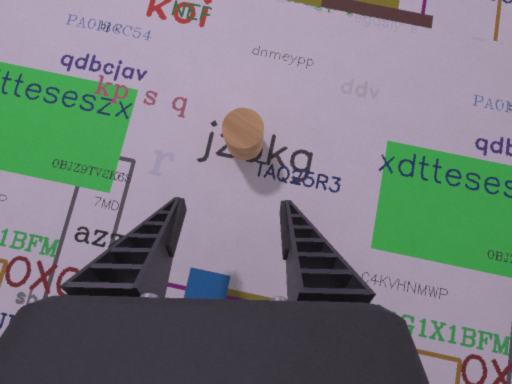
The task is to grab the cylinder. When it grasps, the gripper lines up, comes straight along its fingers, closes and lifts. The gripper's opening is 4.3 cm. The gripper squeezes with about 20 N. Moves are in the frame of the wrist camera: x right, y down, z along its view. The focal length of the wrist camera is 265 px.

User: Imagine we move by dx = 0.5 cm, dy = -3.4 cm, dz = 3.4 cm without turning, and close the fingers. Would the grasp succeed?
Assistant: Yes

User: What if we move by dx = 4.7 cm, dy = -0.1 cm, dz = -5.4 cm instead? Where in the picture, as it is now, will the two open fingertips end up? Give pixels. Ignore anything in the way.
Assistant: [314, 209] and [482, 213]

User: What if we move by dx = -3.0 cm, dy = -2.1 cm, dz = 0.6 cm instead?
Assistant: [126, 158] and [216, 161]
